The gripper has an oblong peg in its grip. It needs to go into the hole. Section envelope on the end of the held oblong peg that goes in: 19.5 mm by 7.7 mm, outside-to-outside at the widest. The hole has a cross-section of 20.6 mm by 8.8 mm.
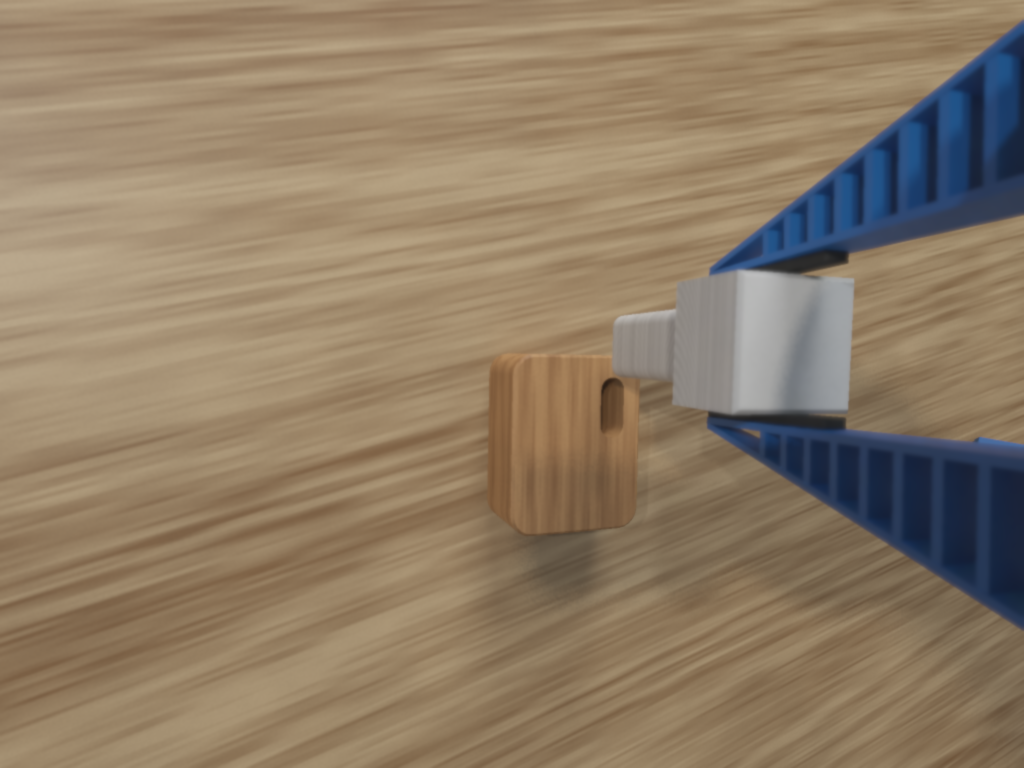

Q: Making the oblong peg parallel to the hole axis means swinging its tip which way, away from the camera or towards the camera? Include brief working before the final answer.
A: Tip at (623, 346)
50 mm back along its center line: (718, 345)
If it were straight, that would be at (730, 345)
The difference has a component of 12.0 px towards the camera
At about 3.46 px/mm, that's 12.0 / 3.46 = 3.5 mm
Its rear end leans asin(3.5 / 50) = 4° that way, so its tip points away from the camera
So: Towards
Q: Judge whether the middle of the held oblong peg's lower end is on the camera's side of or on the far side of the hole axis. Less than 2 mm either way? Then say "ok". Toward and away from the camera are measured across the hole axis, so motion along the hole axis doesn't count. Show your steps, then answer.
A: Tip at (623, 346), hole at (612, 407)
Gap along the axis ≈ 12.0 mm
Pushed straight in, it lands at (605, 346)
Its miss has a component of 12.0 px towards the camera
Scale that way ≈ 2.62 px/mm
Offset = 12.0 / 2.62 = 4.6 mm
So: Camera's side
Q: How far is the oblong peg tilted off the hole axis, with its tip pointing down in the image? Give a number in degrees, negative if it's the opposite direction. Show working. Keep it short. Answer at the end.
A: Tip at (623, 346)
50 mm back along its center line: (718, 345)
If it were straight, that would be at (730, 345)
The difference has a component of 1.9 px down in the image
At about 4.21 px/mm, that's 1.9 / 4.21 = 0.5 mm
Its rear end leans asin(0.5 / 50) = 1° that way, so its tip points up in the image
So: -1
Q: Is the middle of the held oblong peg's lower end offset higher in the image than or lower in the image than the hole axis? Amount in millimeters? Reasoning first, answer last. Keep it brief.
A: Tip at (623, 346), hole at (612, 407)
Gap along the axis ≈ 12.0 mm
Pushed straight in, it lands at (605, 346)
Its miss has a component of 60.0 px up in the image
Scale that way ≈ 2.96 px/mm
Offset = 60.0 / 2.96 = 20.3 mm
So: 20.3 mm higher
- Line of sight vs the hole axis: 30°
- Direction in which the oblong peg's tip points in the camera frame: [-0.27, -0.05, 0.96]
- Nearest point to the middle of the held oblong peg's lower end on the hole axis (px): (630, 410)
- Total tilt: 4°
